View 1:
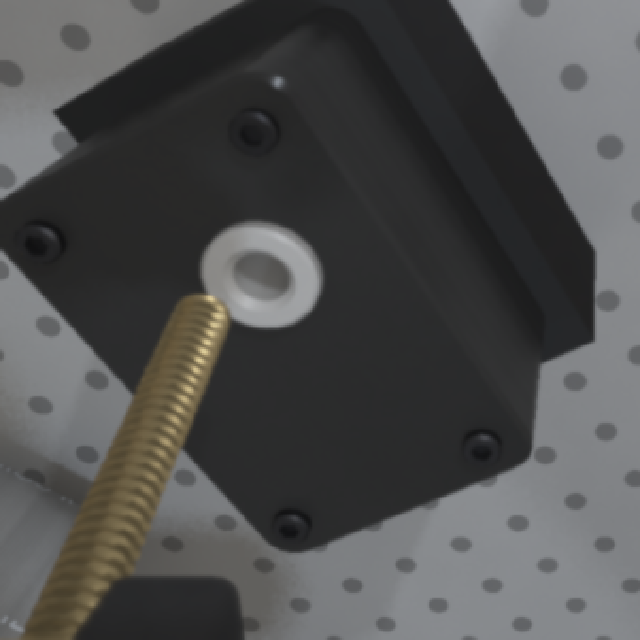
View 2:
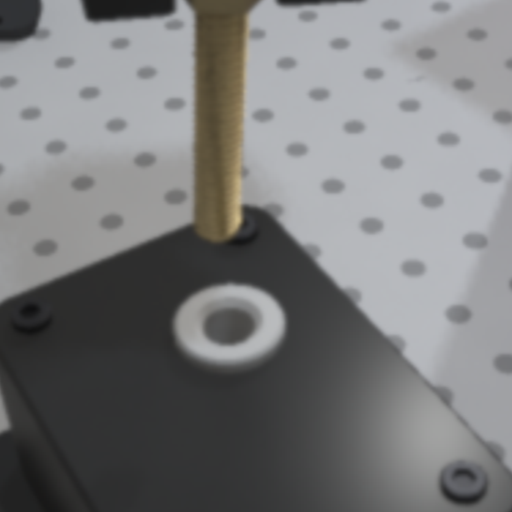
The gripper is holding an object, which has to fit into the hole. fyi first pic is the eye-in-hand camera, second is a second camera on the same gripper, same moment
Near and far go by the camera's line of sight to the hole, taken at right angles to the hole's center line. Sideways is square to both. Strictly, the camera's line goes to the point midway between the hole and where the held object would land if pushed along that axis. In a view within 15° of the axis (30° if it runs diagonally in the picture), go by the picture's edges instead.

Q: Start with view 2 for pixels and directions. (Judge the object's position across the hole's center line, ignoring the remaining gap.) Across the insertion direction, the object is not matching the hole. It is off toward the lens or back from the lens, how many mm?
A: Back from the lens, 3.4 mm.
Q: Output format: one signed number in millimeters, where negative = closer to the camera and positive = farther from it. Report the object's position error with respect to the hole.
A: 3.4
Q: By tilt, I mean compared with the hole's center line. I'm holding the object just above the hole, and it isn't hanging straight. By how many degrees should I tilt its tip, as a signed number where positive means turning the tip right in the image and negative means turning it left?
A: 4°
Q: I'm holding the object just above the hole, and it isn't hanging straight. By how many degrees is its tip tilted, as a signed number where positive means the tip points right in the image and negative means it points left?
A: -4°
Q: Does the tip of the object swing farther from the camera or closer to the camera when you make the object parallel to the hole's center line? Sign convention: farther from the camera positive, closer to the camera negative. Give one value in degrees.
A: -9
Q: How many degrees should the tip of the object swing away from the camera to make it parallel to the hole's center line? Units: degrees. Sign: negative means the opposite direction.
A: -9
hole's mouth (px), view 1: [258, 281]
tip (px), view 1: [204, 312]
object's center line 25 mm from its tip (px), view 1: [98, 558]
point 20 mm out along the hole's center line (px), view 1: [176, 403]
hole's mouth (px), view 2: [228, 321]
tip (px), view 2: [216, 225]
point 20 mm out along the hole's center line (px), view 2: [216, 182]
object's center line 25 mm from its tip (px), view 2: [220, 50]
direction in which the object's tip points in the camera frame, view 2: [-0.04, 0.61, 0.79]
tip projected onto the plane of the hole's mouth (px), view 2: [222, 300]
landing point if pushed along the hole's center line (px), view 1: [248, 252]
